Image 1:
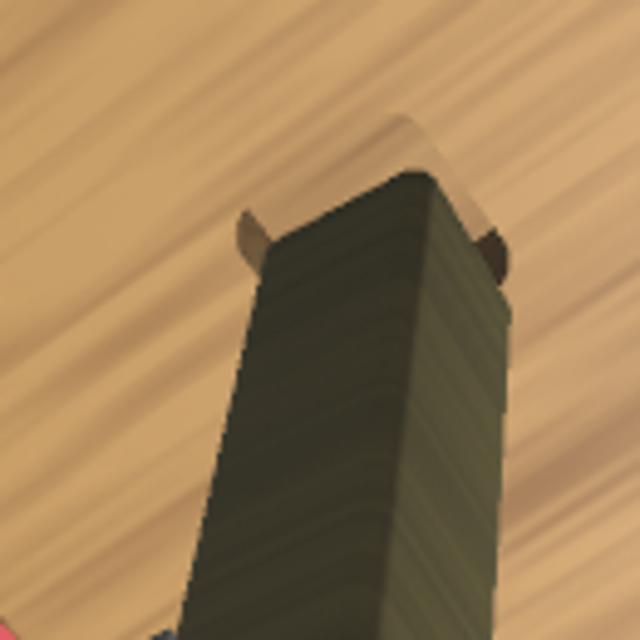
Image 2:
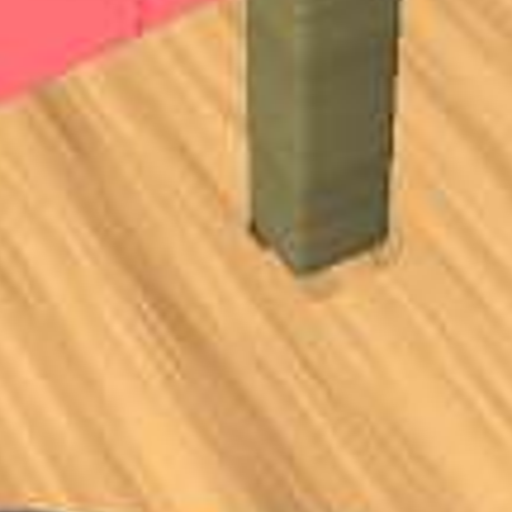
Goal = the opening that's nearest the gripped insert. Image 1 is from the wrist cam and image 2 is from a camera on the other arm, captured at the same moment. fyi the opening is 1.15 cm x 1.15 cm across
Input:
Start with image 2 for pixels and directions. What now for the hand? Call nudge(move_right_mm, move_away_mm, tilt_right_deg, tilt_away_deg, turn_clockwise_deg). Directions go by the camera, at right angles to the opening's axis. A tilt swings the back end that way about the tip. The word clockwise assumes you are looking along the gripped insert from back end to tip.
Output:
nudge(0.8, 0.7, 3, -6, -5)
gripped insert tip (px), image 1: (387, 287)
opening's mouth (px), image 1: (373, 249)
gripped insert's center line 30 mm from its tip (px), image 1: (344, 589)
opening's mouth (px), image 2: (325, 237)
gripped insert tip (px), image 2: (317, 223)
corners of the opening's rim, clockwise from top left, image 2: (239, 220), (340, 167), (411, 253), (308, 309)
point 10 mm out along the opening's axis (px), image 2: (331, 175)
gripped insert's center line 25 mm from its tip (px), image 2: (321, 31)
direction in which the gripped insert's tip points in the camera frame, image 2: [0.05, 0.68, 0.73]
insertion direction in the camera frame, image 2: [0.01, 0.60, 0.80]
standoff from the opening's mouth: 3 mm
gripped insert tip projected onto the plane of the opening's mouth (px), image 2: (315, 242)
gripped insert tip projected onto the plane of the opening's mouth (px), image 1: (385, 264)
